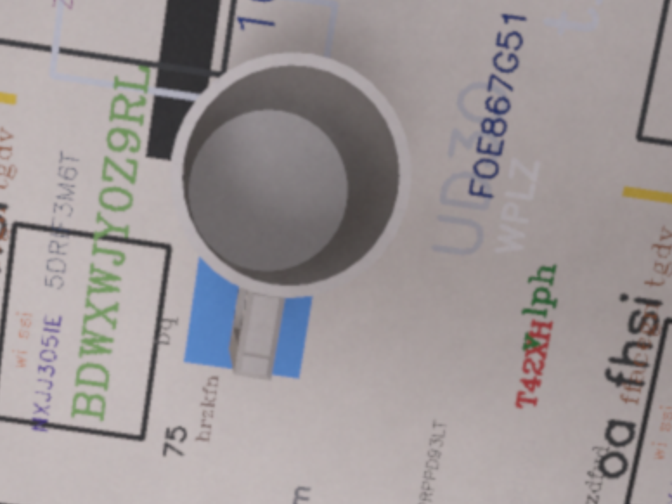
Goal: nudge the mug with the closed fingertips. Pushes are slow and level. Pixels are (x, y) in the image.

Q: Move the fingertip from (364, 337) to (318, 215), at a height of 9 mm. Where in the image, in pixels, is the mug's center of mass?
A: (272, 204)

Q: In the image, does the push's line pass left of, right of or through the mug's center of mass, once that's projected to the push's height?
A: Right of it

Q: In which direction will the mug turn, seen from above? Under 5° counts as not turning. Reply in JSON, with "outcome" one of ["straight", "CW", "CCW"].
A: {"outcome": "CCW"}
